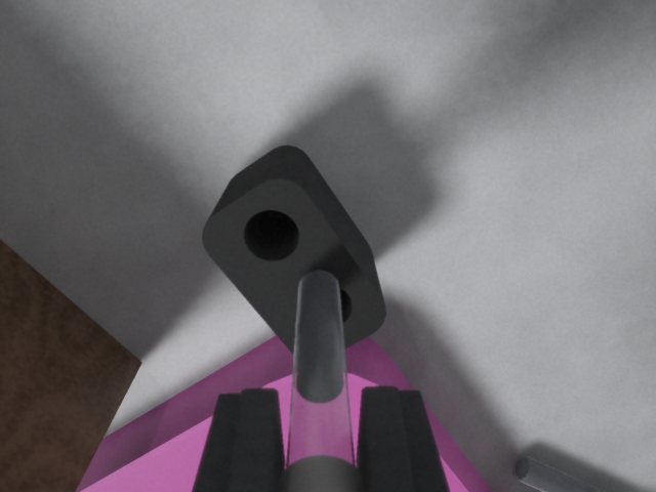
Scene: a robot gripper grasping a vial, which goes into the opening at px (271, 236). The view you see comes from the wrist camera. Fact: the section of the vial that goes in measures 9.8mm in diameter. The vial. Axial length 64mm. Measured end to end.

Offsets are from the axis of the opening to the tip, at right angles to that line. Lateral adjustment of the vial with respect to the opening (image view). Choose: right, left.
Left
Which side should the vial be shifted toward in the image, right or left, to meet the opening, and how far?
Left, 12 mm
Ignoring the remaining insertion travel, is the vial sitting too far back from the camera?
Yes.
